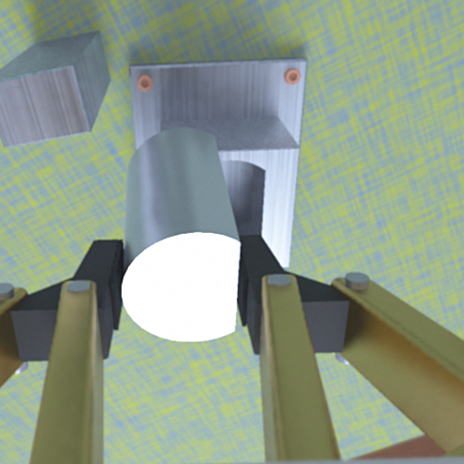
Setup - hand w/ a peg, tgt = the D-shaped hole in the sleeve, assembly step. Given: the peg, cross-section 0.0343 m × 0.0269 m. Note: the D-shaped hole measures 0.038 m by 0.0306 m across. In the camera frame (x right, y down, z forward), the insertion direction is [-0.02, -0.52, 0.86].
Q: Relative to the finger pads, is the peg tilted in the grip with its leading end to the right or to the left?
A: Left
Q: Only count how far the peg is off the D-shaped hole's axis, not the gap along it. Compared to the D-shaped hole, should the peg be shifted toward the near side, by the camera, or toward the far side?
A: Toward the far side, 17.9 mm.
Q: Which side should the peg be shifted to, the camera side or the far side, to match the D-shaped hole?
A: The far side, 17.9 mm.
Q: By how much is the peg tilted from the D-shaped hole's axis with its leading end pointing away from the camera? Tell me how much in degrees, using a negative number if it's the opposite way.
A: -9
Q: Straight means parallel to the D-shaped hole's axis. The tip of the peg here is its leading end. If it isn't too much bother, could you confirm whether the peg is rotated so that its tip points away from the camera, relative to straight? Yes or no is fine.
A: No
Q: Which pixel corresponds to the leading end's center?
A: [182, 179]
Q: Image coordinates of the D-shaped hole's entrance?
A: [228, 214]
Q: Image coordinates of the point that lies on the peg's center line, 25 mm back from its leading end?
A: [187, 226]
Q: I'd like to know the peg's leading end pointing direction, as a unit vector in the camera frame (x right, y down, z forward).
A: [-0.05, -0.64, 0.76]
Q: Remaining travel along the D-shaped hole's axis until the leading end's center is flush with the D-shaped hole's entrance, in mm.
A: 6.1 mm
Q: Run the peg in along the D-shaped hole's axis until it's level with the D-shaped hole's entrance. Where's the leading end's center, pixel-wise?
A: [181, 172]
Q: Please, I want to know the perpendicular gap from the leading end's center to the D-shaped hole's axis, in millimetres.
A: 22.0
